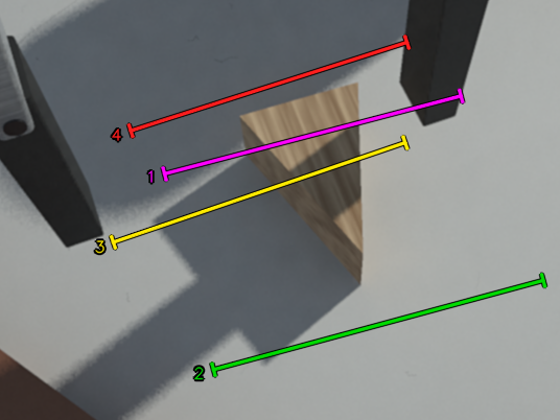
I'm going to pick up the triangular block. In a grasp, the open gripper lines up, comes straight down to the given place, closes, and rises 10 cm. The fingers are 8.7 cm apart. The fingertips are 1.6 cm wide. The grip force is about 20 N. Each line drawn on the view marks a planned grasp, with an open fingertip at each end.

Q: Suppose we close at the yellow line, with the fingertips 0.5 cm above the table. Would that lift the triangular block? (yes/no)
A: yes
